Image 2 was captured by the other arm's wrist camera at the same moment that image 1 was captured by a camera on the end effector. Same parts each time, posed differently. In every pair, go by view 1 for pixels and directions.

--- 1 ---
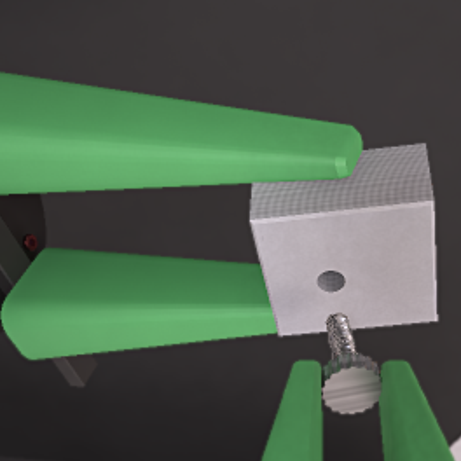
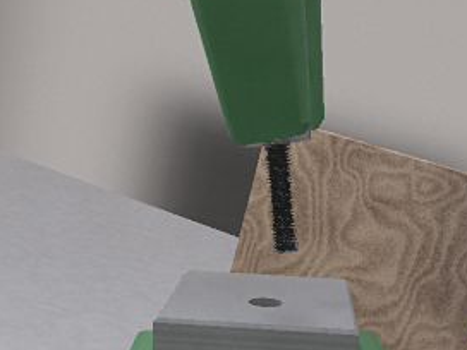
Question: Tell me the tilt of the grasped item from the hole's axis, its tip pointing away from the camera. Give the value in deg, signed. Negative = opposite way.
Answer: 10
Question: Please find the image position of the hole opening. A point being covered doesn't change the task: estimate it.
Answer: (331, 281)

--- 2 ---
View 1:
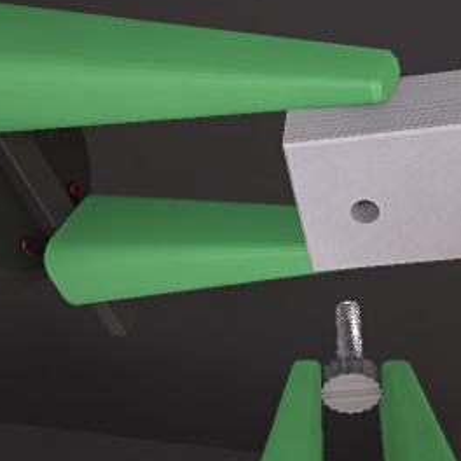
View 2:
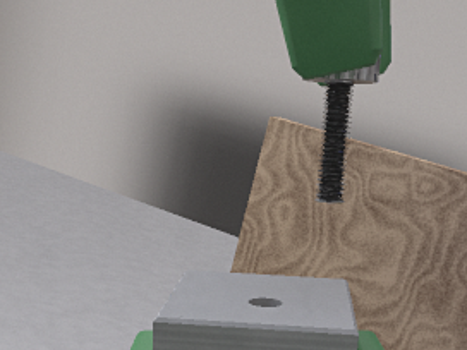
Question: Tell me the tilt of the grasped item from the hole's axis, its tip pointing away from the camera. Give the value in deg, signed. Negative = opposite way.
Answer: 0
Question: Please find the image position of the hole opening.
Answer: (364, 212)

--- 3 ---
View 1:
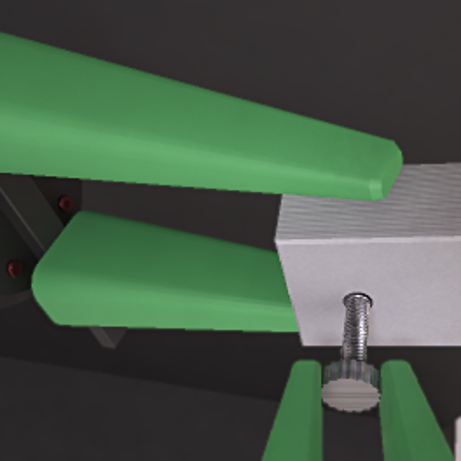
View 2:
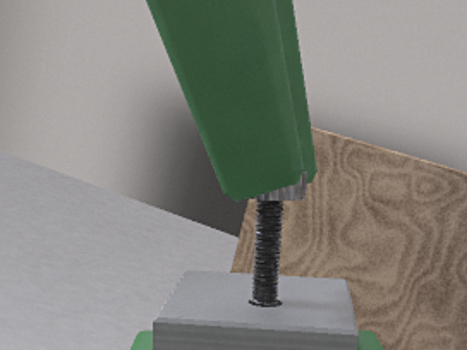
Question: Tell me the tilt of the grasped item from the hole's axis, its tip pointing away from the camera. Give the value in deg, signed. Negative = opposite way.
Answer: 0
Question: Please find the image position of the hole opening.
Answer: (358, 302)

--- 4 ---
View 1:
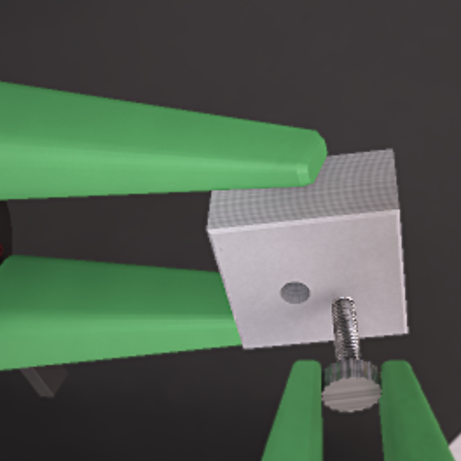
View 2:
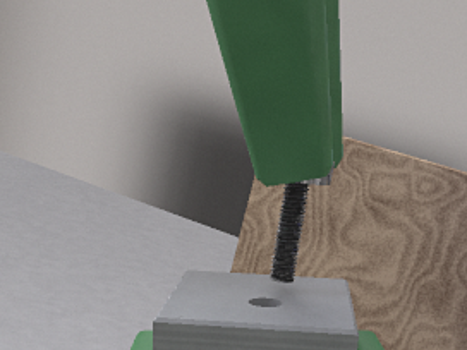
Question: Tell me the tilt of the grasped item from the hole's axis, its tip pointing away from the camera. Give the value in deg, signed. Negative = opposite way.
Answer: -5
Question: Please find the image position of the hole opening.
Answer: (295, 293)

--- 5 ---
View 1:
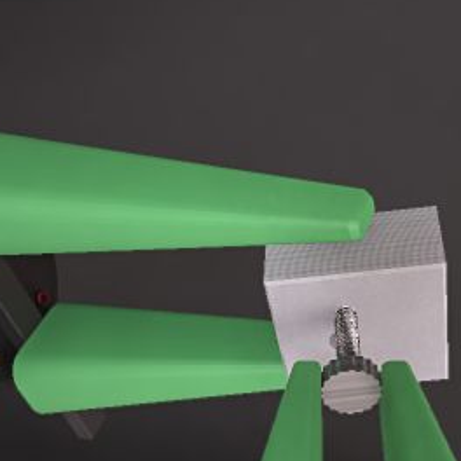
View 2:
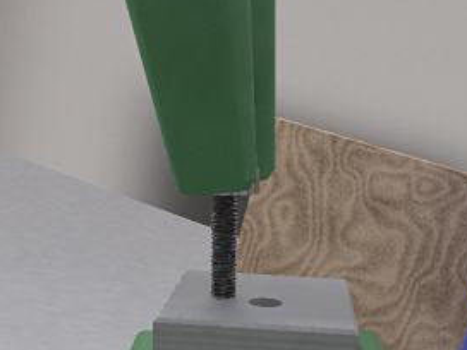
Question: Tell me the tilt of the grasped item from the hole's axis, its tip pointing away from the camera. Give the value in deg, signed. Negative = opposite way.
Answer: 2
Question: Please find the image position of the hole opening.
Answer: (343, 340)

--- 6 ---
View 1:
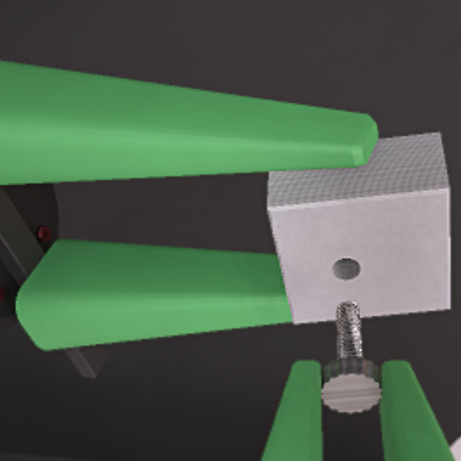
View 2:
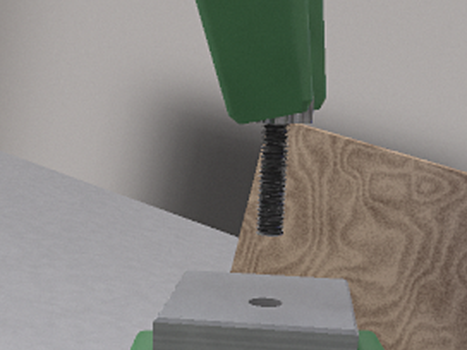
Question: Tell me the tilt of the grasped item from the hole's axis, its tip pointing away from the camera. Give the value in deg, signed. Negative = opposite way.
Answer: 0
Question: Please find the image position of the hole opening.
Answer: (346, 269)
